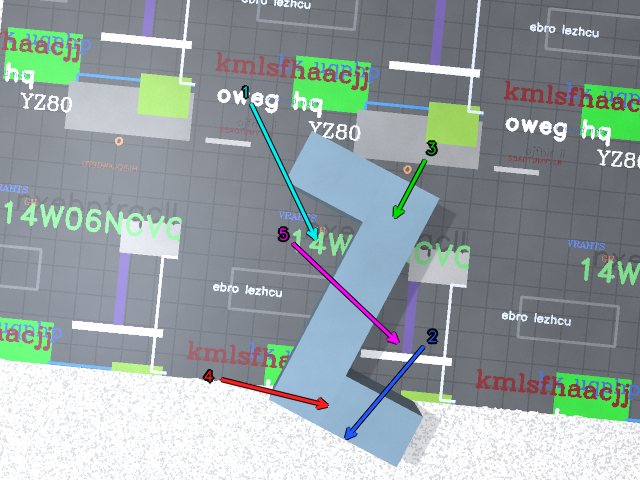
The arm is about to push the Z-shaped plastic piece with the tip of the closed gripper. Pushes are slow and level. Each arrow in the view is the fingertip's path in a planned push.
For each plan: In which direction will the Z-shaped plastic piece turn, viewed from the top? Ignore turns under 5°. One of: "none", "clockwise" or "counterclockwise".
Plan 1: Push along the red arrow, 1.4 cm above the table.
counterclockwise
